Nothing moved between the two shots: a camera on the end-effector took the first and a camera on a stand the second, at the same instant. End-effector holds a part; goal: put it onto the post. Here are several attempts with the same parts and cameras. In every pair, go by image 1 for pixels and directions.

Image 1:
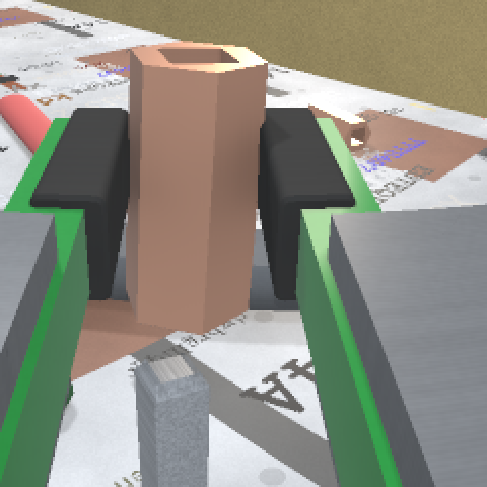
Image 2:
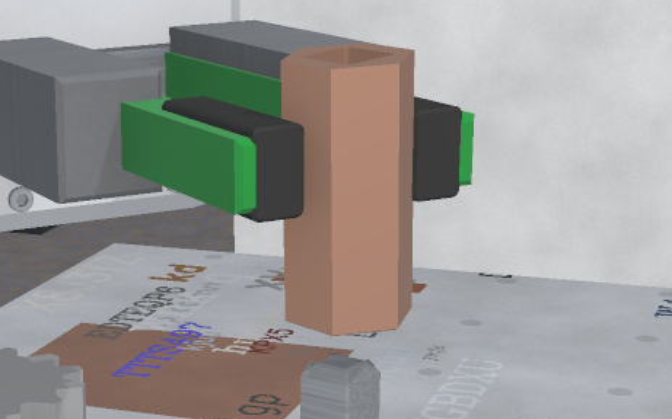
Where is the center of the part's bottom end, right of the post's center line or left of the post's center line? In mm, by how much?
2.4 mm right
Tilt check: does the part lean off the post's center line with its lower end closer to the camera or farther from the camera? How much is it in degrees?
2 deg closer
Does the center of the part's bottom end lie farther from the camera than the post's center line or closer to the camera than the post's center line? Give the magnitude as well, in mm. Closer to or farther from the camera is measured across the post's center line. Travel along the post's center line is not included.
5.8 mm farther
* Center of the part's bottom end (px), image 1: (185, 301)

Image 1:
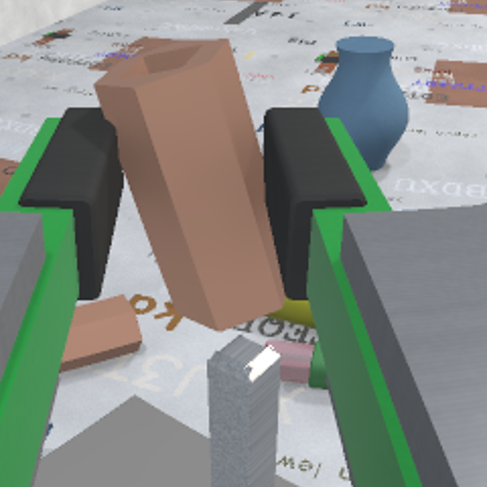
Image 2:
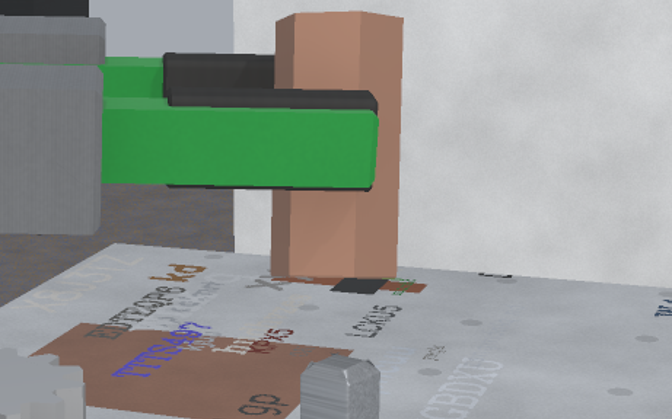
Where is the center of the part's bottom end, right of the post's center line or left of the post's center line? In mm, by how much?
1.2 mm left
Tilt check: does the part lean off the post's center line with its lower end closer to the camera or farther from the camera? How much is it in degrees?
2 deg closer
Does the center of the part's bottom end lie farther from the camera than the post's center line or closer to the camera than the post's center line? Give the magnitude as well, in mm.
1.4 mm closer
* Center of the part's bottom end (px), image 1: (236, 293)

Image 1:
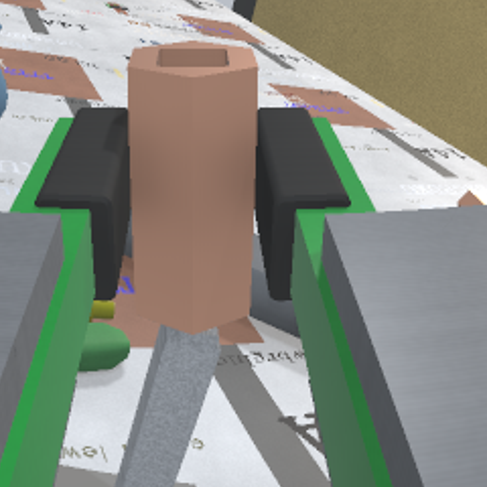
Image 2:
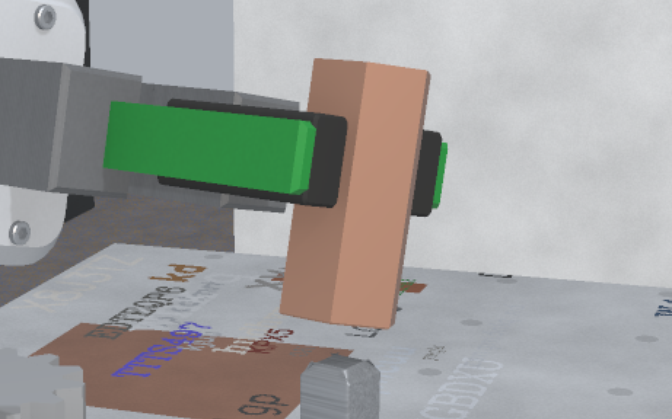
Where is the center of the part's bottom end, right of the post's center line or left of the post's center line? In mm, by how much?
1.3 mm left
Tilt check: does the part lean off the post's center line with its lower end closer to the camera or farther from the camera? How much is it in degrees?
3 deg farther
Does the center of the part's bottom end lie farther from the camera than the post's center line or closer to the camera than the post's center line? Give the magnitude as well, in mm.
2.3 mm closer
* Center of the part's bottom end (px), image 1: (192, 299)

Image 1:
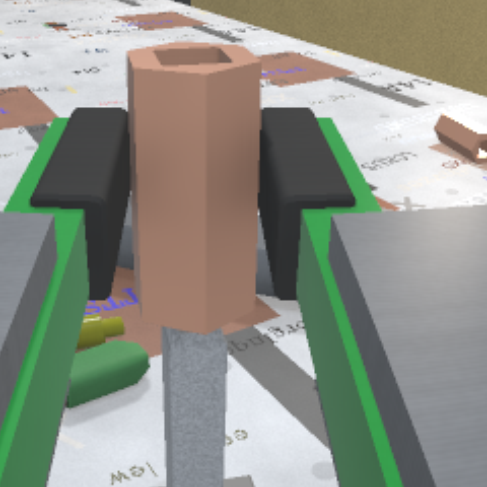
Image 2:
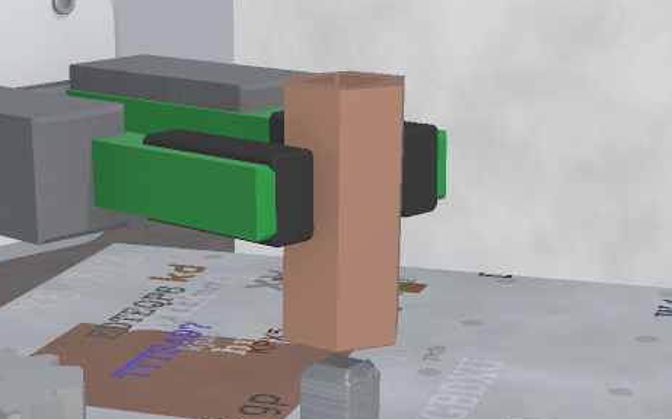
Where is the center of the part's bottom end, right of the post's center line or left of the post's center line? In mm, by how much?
0.0 mm
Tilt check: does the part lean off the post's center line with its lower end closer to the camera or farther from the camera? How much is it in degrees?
0 deg
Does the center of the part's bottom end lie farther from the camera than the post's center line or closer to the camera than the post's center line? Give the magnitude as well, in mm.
0.0 mm
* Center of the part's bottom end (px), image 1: (193, 300)

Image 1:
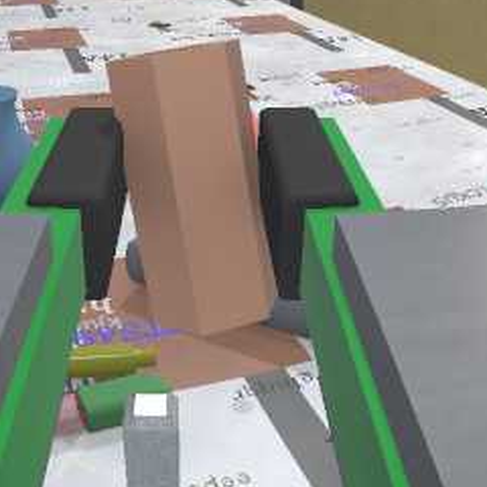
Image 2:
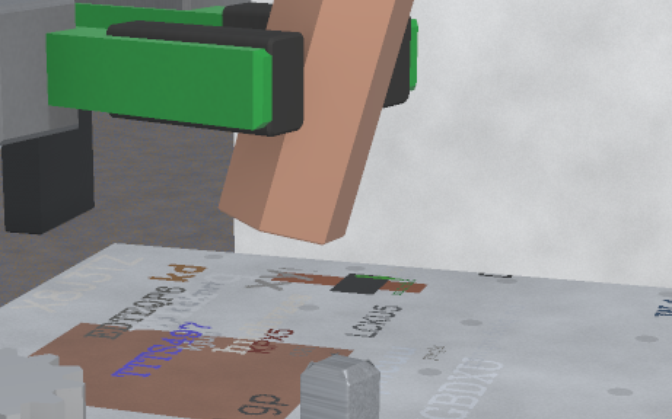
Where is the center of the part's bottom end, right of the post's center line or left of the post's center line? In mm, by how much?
11.1 mm right
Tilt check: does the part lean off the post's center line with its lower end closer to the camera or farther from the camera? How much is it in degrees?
12 deg closer
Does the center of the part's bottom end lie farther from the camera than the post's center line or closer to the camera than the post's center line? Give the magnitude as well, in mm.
3.9 mm closer
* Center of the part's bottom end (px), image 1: (218, 308)

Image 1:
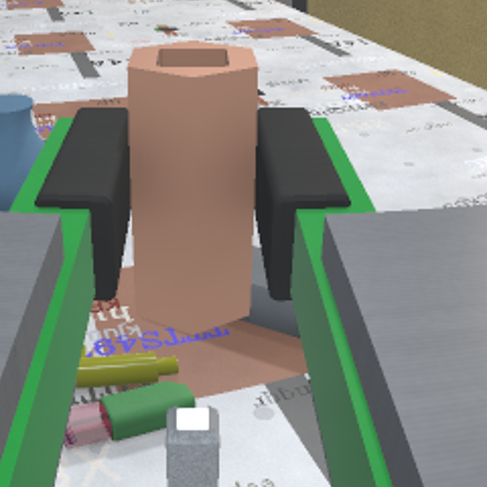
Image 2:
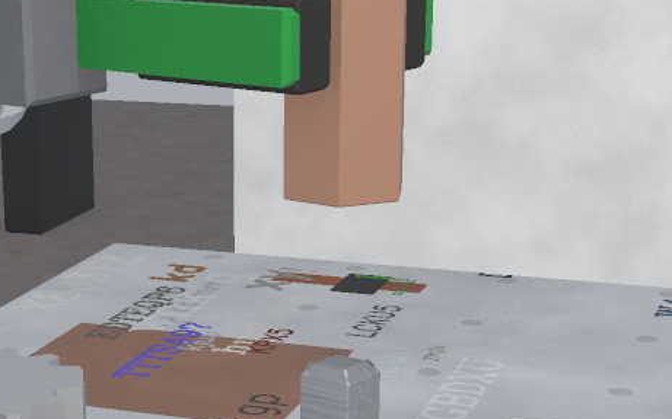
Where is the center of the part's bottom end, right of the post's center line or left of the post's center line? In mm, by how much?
0.0 mm
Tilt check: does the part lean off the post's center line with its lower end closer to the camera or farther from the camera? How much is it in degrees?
0 deg
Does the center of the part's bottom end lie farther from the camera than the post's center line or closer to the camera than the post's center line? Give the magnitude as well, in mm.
0.0 mm
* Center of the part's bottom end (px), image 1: (192, 299)
